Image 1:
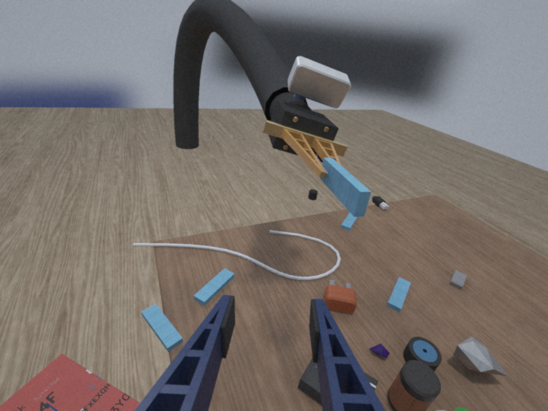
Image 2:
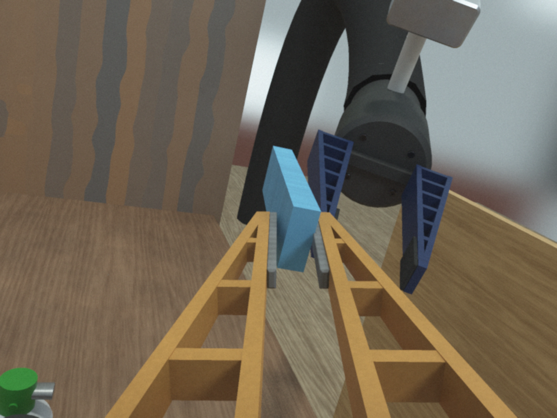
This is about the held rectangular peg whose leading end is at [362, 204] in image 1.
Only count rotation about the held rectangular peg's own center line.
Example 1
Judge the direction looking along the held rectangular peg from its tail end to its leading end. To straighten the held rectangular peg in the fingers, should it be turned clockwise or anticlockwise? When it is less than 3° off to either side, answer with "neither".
Anticlockwise
